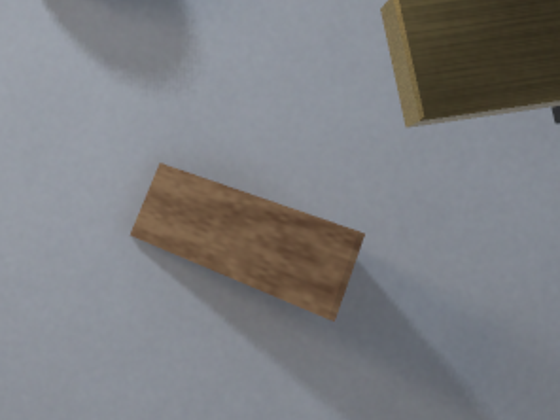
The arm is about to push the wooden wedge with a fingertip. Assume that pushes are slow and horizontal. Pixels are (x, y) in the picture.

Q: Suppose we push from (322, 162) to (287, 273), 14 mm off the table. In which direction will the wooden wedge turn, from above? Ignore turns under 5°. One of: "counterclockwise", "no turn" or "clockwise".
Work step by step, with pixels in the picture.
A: In the picture, it goes mostly down.
The center of mass is at (263, 245).
The push's line passes right of the center of mass.
Pushing down, right of the center of mass, turns it clockwise.
Answer: clockwise
